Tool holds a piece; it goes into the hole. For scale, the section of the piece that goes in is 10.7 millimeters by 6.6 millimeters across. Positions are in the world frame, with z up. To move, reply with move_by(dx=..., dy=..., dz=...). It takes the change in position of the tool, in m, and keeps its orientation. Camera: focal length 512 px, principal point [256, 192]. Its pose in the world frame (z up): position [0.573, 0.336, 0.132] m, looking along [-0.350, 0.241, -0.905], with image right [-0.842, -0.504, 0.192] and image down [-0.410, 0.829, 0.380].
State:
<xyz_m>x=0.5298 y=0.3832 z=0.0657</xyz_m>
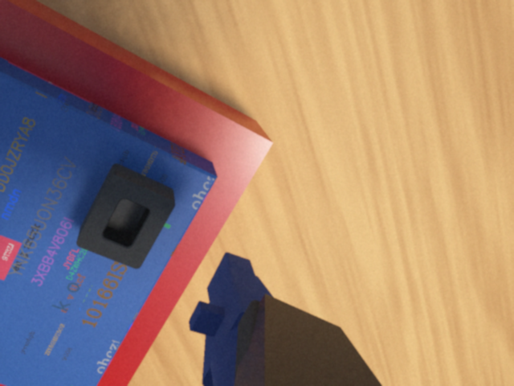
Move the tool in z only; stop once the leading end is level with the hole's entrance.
move_by(dx=0.0000, dy=0.0000, dz=-0.0205)
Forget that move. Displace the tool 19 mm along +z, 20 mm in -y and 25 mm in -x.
move_by(dx=-0.0250, dy=-0.0200, dz=0.0190)
